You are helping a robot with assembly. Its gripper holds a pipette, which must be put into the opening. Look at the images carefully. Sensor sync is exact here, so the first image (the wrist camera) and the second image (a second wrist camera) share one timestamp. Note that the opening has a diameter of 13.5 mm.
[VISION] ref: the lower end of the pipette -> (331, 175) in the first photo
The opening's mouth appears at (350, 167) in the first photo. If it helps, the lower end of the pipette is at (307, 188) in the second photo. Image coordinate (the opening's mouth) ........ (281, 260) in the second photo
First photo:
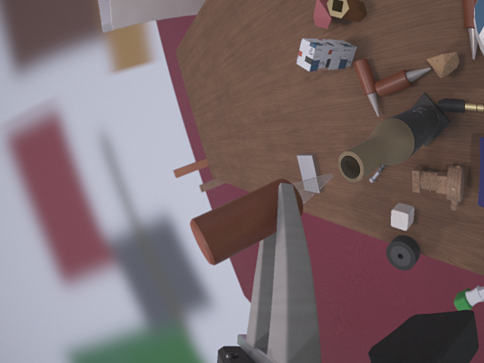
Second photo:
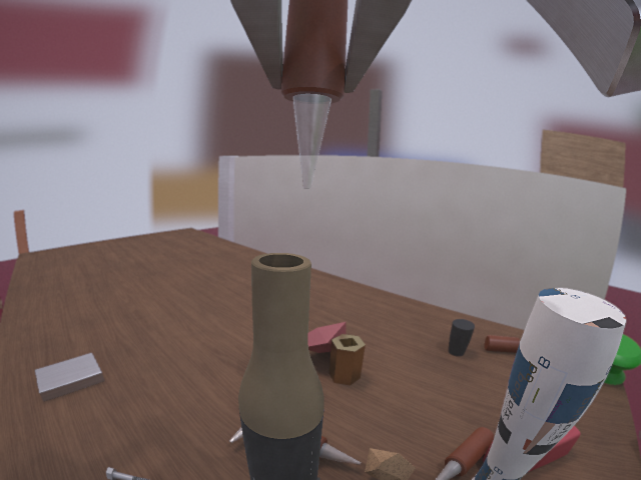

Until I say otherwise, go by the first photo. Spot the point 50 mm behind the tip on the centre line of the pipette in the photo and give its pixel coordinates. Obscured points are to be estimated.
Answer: (239, 224)
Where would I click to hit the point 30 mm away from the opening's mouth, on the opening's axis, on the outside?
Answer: (313, 188)
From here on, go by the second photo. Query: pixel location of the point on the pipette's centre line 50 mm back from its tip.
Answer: (316, 25)
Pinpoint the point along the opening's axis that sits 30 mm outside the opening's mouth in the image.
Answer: (284, 159)
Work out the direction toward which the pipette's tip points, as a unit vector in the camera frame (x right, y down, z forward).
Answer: [-0.05, 0.97, 0.22]
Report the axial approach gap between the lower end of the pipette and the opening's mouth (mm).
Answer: 22.0 mm
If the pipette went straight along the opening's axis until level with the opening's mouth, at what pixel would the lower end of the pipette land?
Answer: (303, 261)
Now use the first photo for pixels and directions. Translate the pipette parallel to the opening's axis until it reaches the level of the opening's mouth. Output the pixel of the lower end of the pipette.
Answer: (357, 160)
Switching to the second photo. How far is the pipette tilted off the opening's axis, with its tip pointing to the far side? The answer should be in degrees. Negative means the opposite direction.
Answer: 0
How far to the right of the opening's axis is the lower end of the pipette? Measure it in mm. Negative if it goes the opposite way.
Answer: 6.7
